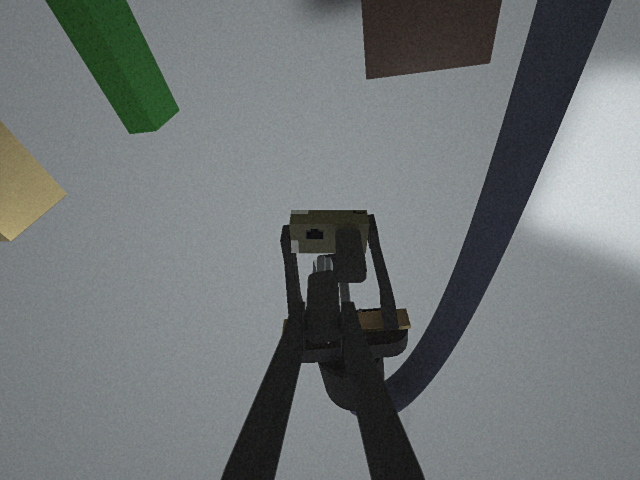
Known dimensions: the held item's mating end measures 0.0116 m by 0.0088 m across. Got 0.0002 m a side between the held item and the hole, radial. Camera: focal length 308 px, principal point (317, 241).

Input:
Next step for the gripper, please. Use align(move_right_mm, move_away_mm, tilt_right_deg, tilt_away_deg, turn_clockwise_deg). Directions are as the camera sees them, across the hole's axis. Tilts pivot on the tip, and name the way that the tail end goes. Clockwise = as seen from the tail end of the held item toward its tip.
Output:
align(-6.1, -0.1, 0, 2, 16)
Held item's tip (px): (323, 262)
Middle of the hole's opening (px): (314, 235)
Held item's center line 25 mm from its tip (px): (323, 290)
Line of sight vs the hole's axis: 38°
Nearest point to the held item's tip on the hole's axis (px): (313, 261)
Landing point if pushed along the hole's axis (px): (323, 235)
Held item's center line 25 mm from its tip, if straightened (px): (323, 291)
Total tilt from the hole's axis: 2°
